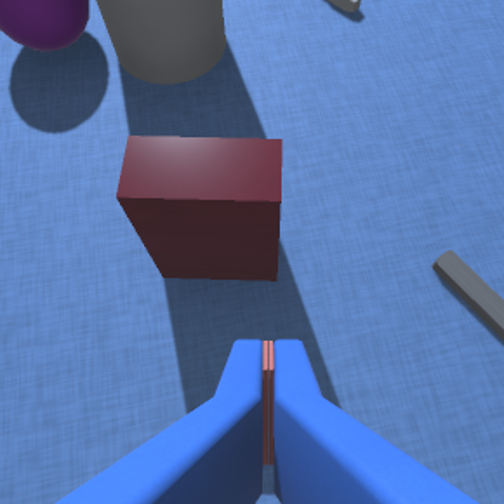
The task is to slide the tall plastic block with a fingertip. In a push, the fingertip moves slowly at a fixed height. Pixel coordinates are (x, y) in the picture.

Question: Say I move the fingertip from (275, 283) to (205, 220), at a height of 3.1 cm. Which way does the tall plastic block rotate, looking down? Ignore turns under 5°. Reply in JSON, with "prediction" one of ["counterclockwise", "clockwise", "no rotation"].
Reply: {"prediction": "counterclockwise"}
